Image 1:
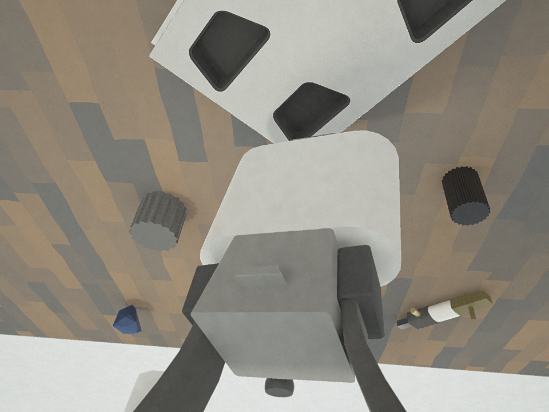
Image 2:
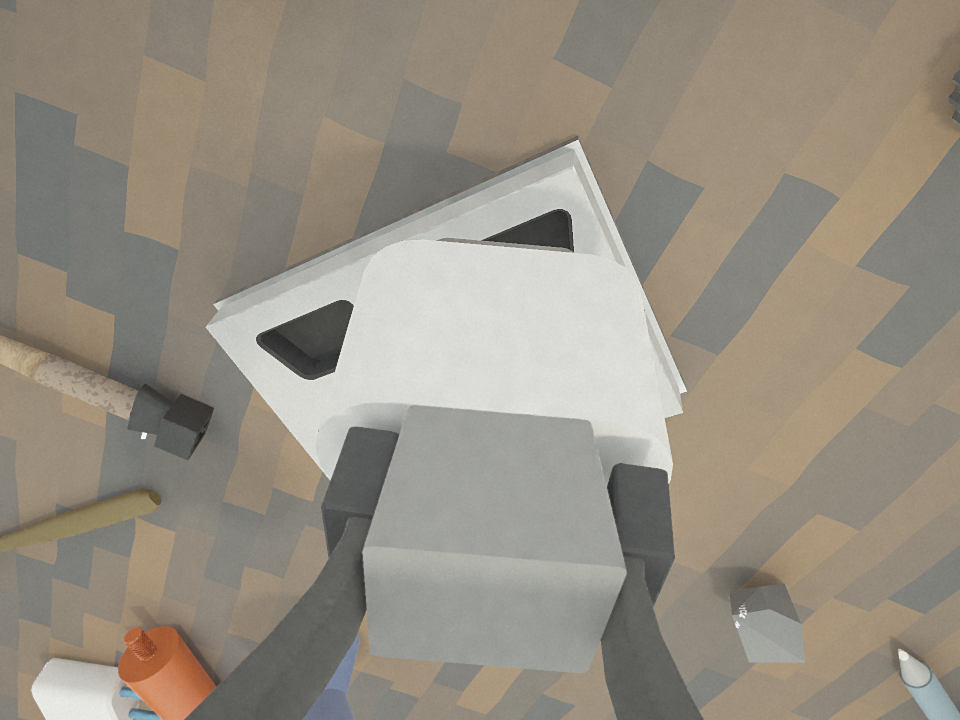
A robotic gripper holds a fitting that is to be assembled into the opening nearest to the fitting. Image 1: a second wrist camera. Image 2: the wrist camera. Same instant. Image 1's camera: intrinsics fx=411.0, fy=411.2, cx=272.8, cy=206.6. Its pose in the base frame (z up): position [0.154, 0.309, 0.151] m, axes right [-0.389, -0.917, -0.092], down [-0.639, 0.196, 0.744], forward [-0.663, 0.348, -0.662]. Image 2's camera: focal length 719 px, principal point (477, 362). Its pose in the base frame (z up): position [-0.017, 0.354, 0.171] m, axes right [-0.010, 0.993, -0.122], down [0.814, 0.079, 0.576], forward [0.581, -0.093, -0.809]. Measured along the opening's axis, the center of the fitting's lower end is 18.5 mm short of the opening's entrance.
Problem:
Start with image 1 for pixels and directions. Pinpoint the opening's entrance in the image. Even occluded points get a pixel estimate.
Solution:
(306, 112)
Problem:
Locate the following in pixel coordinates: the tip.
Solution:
(317, 154)
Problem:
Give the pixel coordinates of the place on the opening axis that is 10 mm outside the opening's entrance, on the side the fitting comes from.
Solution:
(305, 128)
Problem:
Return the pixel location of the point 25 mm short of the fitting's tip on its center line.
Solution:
(308, 198)
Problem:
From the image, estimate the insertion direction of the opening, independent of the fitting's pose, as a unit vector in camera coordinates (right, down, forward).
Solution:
[0.09, -0.74, 0.66]
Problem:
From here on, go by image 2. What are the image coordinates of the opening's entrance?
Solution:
(520, 264)
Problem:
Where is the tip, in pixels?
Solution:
(502, 274)
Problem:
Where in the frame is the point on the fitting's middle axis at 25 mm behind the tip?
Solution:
(498, 351)
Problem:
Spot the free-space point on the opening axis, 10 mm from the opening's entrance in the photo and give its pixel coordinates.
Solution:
(516, 284)
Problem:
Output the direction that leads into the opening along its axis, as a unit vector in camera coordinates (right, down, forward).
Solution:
[0.12, -0.58, 0.81]
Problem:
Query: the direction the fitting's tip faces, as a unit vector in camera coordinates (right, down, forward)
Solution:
[0.05, -0.68, 0.73]
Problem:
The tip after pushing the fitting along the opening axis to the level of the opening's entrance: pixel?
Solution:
(509, 237)
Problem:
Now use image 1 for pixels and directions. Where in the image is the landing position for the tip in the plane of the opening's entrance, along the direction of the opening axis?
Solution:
(318, 124)
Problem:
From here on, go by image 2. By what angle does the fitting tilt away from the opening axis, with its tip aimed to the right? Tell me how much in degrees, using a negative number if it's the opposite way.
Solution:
-5
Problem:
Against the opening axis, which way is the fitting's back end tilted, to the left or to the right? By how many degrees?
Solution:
Right, 5°
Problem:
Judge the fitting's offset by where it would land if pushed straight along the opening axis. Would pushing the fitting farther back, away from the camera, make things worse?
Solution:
No
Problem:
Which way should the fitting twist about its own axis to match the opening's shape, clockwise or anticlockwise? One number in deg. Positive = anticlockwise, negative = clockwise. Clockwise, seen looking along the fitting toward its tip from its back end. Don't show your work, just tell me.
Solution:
+32
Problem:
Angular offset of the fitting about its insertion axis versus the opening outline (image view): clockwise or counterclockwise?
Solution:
clockwise
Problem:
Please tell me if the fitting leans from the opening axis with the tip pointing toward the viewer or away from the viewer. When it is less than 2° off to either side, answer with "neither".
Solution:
Toward
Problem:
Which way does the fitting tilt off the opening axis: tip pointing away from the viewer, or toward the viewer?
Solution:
Toward
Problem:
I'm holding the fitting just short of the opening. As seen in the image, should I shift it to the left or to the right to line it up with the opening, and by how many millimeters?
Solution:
To the right, 3.7 mm
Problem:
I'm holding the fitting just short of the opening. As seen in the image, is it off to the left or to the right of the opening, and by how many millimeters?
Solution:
To the left, 3.7 mm
